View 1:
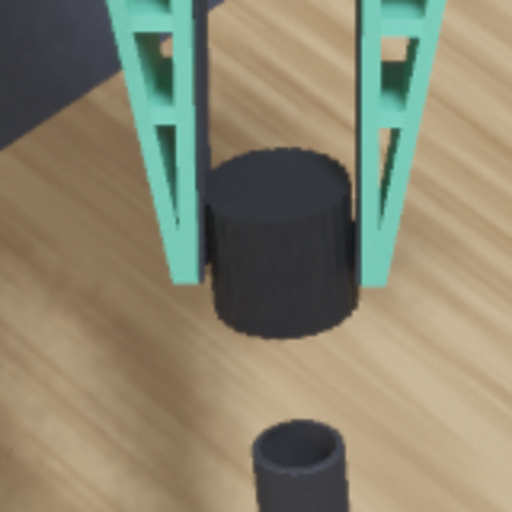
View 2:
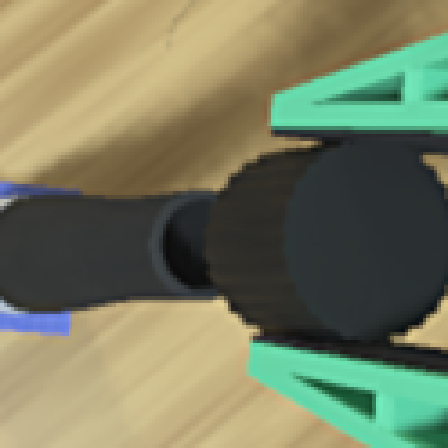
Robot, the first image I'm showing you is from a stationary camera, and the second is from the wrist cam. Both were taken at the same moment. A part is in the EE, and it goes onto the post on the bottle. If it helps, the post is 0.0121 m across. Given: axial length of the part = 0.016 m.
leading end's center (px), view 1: (287, 300)
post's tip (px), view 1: (297, 445)
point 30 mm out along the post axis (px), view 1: (278, 243)
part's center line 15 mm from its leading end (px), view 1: (276, 193)
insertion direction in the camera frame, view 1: [0.03, 0.75, 0.66]
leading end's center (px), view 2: (290, 243)
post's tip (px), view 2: (203, 245)
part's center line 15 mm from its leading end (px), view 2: (367, 239)
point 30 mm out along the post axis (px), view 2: (333, 238)
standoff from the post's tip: 22.2 mm
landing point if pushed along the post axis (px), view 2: (198, 248)
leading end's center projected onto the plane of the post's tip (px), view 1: (300, 447)
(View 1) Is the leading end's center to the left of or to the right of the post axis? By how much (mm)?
right, 0.3 mm
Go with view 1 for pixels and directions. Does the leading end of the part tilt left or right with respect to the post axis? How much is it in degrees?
right, 0.1°
